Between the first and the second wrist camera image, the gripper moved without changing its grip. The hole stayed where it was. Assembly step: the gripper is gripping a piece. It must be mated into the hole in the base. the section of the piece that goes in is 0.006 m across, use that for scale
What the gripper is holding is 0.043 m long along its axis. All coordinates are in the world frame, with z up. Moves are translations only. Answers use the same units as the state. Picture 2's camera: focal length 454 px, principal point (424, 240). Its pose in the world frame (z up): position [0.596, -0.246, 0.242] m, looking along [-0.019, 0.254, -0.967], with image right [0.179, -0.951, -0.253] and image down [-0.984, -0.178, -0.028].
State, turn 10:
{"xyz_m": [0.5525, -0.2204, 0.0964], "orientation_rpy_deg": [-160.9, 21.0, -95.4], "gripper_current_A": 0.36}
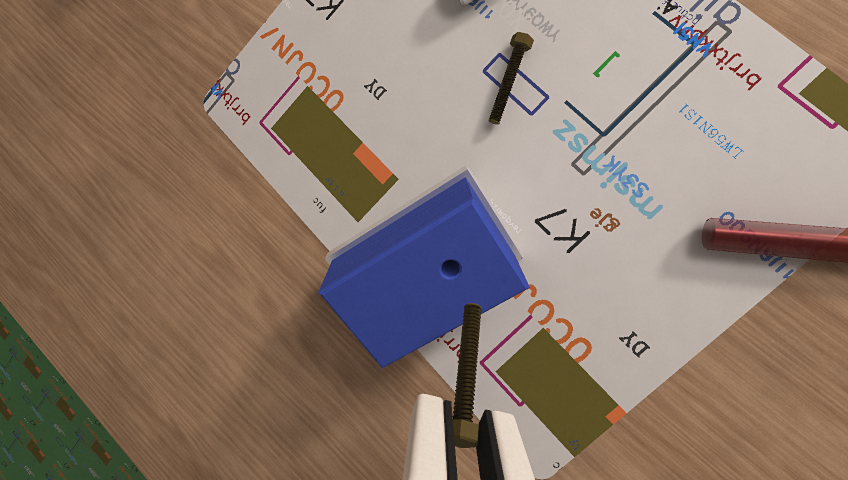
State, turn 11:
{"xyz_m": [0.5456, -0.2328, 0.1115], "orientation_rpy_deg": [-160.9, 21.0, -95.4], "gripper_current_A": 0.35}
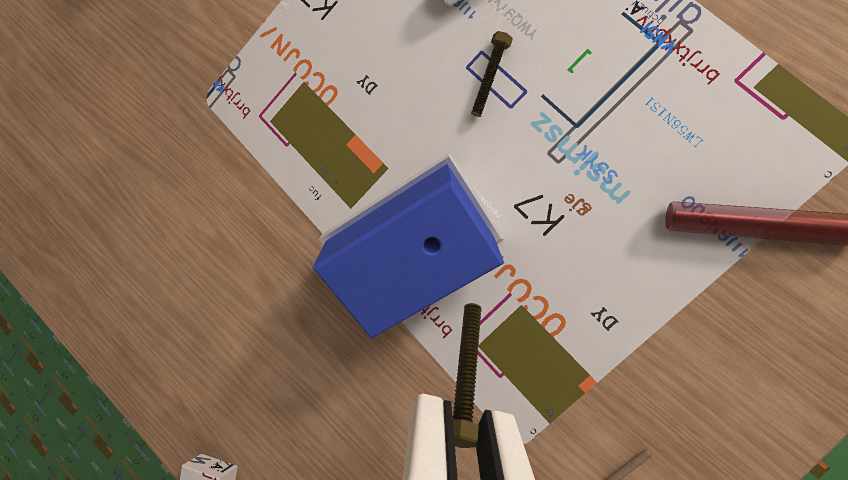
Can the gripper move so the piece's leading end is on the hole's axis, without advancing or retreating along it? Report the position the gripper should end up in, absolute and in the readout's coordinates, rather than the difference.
[0.5476, -0.2202, 0.1167]
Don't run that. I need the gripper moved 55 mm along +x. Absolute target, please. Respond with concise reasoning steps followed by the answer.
Now at [0.5456, -0.2328, 0.1115]
Move by [0.0550, 0.0000, 0.0000]
x: 0.5456 + 0.0550 = 0.6006
y: -0.2328 + 0.0000 = -0.2328
z: 0.1115 + 0.0000 = 0.1115
So: [0.6006, -0.2328, 0.1115]
